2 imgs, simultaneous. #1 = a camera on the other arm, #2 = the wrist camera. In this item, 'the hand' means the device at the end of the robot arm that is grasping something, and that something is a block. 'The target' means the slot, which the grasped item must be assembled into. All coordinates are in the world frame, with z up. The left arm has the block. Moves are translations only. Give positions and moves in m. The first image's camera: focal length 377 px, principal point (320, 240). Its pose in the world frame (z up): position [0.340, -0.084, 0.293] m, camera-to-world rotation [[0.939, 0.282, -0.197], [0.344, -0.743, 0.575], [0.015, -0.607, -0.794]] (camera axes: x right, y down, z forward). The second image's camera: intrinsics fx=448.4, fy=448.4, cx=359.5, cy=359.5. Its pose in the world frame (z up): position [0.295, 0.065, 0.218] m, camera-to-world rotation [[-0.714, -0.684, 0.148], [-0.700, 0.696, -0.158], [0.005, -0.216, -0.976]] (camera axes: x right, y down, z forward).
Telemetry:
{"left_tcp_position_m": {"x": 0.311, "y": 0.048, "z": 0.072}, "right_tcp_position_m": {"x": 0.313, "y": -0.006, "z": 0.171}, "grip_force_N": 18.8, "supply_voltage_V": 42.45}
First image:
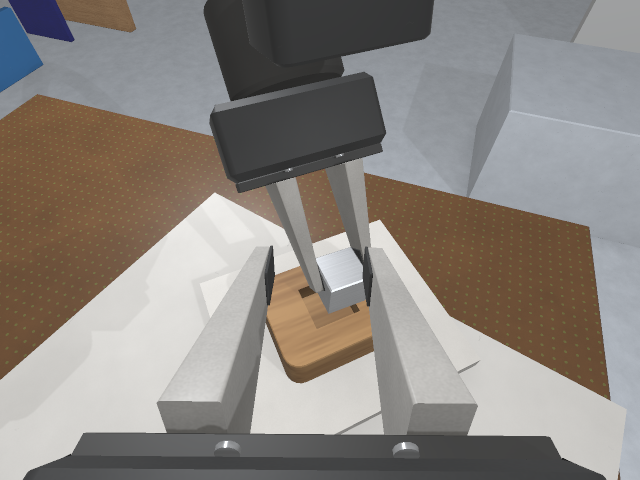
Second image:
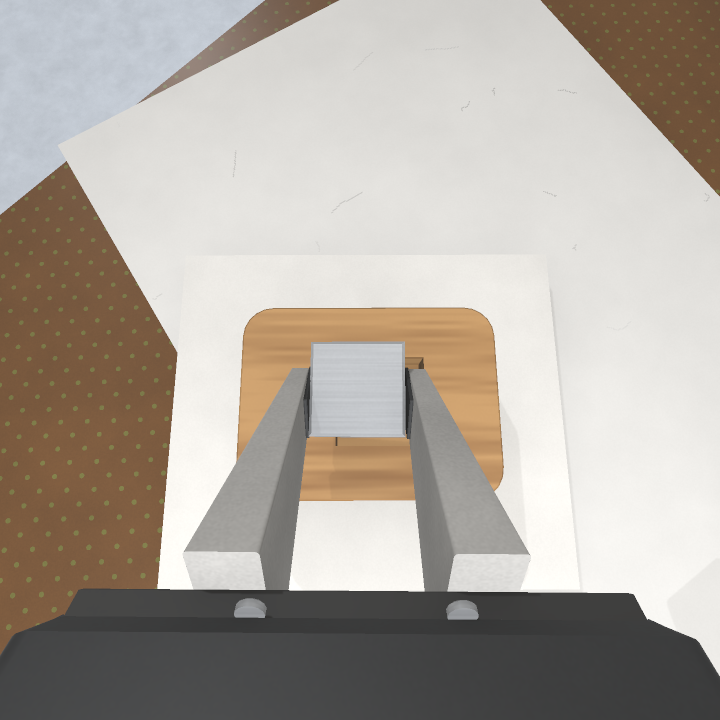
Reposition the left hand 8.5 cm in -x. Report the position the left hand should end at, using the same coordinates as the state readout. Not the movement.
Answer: {"x": 0.226, "y": 0.048, "z": 0.072}
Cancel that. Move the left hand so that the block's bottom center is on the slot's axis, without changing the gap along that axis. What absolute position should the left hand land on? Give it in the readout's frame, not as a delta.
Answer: {"x": 0.306, "y": 0.043, "z": 0.072}
